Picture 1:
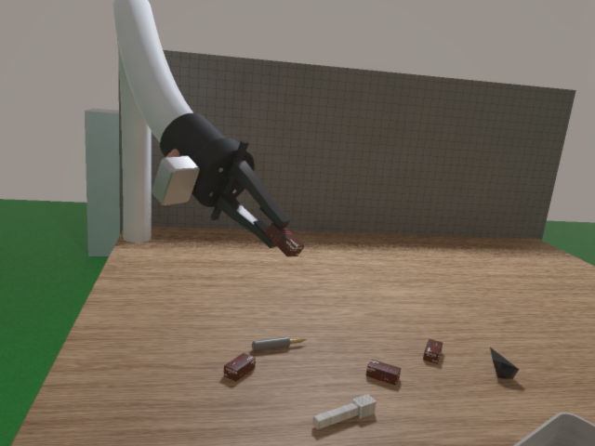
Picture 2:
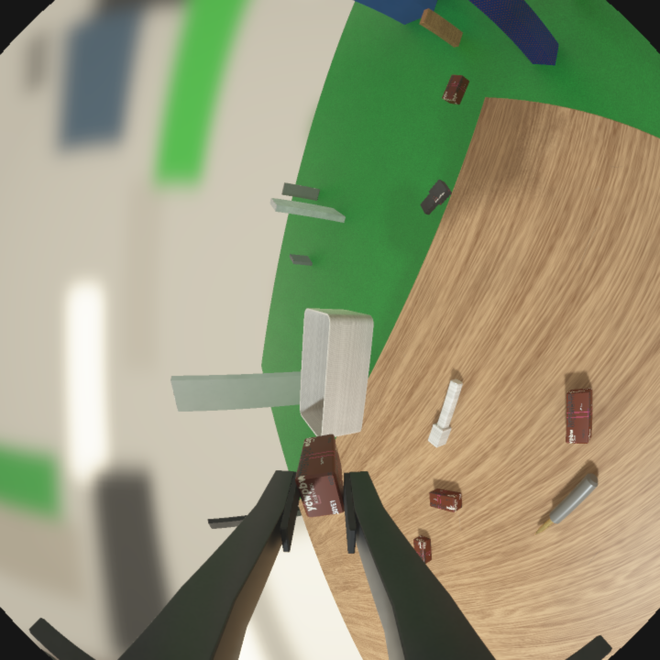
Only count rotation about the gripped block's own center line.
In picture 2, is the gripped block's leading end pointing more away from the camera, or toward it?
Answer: Away
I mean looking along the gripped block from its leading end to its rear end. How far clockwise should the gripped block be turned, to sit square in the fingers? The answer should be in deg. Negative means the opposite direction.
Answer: -12
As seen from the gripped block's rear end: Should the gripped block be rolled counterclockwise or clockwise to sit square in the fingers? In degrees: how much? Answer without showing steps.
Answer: Clockwise, 12 degrees
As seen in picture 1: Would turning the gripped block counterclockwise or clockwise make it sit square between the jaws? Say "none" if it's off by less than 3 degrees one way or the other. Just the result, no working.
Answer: Counterclockwise
